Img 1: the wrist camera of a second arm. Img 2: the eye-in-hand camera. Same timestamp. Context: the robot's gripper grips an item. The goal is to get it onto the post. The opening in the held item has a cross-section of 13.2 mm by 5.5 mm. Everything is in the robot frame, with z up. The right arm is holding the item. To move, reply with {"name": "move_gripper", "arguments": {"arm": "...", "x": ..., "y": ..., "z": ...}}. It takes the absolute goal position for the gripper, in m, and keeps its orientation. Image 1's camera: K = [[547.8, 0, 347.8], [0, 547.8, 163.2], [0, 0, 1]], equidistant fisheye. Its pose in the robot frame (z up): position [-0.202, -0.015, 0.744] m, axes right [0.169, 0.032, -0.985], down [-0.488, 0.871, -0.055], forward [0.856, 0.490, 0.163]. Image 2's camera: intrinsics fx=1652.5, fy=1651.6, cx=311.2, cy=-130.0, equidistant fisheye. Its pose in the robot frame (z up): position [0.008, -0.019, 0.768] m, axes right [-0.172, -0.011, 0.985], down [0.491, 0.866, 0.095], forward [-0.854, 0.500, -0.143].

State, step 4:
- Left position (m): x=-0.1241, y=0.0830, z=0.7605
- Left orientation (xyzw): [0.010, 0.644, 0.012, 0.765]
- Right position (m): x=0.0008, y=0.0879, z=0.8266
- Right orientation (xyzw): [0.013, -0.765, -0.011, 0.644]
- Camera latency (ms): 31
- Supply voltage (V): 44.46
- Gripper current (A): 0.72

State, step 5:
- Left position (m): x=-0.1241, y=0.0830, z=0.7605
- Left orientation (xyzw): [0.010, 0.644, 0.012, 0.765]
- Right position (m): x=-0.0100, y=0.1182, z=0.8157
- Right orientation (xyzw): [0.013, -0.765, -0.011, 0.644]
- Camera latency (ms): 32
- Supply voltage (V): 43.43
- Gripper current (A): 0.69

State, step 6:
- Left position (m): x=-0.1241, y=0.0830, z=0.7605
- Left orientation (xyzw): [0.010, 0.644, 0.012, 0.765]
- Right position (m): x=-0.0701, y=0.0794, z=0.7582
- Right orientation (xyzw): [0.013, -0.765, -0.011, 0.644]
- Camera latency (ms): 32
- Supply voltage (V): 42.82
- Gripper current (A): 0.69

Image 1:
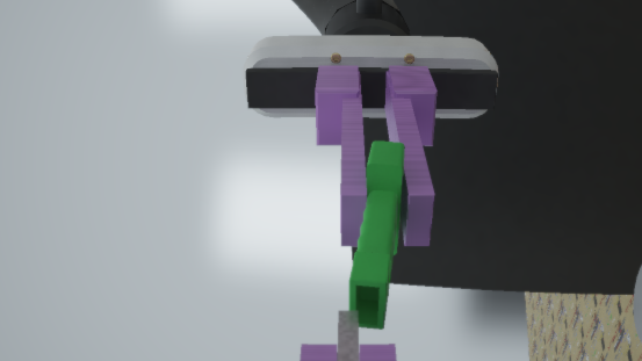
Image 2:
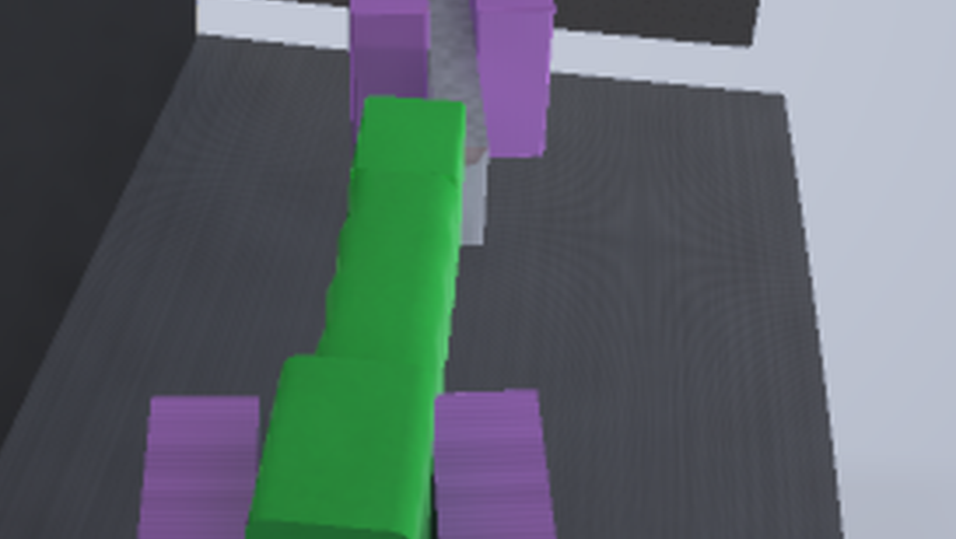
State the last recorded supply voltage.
42.82 V
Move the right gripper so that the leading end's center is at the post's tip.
{"name": "move_gripper", "arguments": {"arm": "right", "x": -0.0719, "y": 0.0848, "z": 0.7627}}
